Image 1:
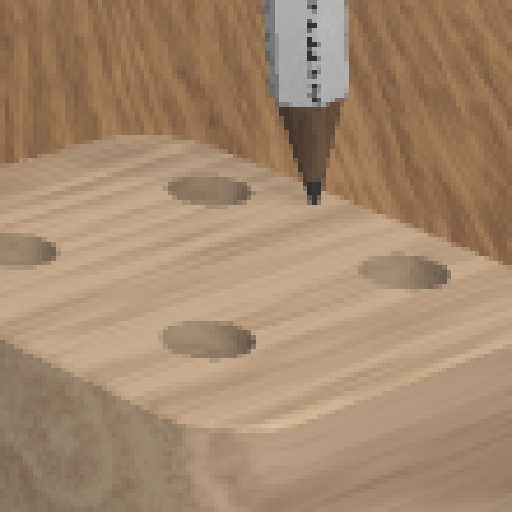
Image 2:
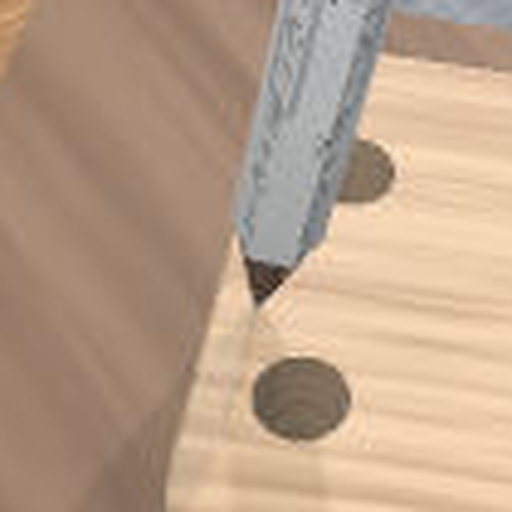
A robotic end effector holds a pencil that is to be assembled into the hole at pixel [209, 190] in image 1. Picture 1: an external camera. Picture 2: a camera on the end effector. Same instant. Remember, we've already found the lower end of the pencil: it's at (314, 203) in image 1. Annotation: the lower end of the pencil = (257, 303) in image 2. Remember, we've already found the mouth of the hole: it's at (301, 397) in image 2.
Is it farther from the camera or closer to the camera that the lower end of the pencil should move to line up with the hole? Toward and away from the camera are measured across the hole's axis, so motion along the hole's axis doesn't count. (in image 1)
farther
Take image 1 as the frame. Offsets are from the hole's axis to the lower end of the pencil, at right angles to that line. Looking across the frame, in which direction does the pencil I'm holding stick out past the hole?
To the right.
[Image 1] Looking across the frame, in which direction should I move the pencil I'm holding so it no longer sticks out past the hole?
To the left.
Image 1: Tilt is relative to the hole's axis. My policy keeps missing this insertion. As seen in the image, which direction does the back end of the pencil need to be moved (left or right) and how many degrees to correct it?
Right, 7 degrees
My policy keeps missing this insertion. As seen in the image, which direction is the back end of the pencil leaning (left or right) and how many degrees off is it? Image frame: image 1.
Left, 7 degrees
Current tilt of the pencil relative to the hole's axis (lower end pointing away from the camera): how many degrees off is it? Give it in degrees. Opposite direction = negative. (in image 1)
4
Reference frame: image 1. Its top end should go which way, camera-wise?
Away from the camera.
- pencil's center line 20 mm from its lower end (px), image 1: (306, 46)
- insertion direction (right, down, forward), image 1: [-0.05, 0.89, 0.45]
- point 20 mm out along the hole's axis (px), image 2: (307, 285)
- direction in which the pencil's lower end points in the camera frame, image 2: [-0.22, 0.63, 0.74]
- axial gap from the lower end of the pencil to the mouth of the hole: 0.2 mm
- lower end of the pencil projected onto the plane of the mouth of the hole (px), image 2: (257, 304)
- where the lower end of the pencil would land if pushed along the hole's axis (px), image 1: (314, 204)
